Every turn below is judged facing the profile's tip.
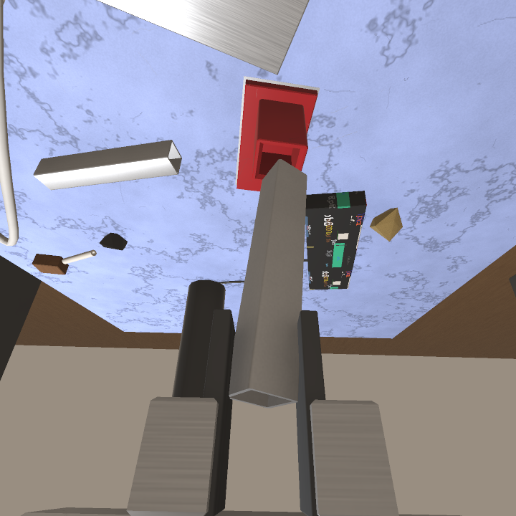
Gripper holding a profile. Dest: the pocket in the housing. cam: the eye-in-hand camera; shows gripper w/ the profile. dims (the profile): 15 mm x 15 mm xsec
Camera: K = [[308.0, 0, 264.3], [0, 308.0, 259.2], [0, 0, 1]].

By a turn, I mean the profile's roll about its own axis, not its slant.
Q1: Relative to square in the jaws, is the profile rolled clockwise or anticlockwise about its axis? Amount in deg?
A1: Anticlockwise, 32°

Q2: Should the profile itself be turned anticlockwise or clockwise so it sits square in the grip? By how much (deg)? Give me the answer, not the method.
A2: Clockwise, 32°
